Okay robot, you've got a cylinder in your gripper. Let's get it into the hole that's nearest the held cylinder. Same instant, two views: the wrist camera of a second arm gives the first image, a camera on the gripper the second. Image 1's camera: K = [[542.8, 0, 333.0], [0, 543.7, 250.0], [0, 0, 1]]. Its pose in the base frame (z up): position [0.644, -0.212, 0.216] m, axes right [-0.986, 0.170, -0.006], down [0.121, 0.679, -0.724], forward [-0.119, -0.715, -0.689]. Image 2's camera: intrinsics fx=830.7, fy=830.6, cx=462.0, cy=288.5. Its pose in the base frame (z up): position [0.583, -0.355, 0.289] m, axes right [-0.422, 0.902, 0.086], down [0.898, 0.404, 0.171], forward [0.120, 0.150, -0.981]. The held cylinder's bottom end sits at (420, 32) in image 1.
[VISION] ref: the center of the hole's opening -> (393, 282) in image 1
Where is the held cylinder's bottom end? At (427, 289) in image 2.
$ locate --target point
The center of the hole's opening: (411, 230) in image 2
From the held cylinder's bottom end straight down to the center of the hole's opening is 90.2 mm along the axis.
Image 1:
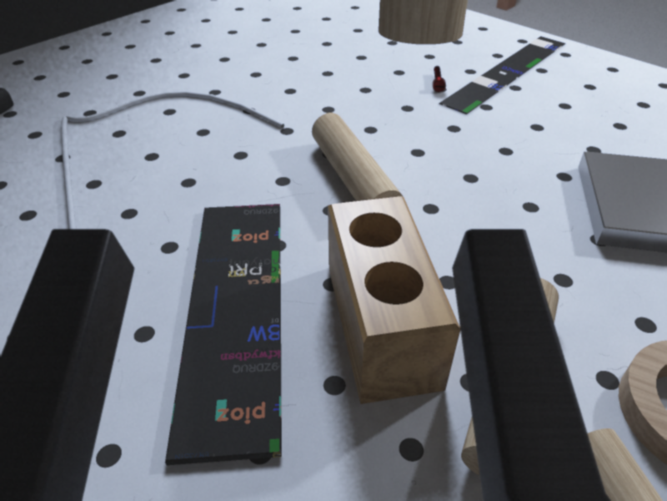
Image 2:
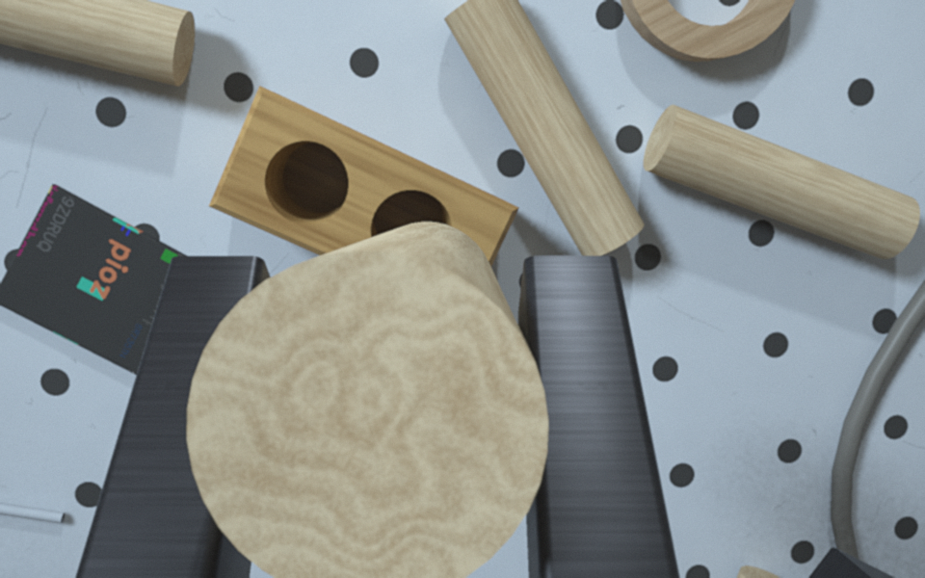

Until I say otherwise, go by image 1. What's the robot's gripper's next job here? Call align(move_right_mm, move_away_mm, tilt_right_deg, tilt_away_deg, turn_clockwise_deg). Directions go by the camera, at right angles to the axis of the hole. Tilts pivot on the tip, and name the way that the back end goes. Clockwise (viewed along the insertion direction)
align(-0.2, -0.1, 0, -6, 0)
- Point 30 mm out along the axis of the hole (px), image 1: (400, 218)
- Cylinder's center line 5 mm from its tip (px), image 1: (422, 10)
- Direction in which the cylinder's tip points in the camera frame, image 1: [0.00, 0.80, 0.60]
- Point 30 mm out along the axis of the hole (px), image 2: (415, 244)
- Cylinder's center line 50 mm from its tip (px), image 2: (404, 342)
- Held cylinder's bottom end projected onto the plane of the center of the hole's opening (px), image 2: (411, 229)
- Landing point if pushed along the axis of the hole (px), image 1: (394, 282)
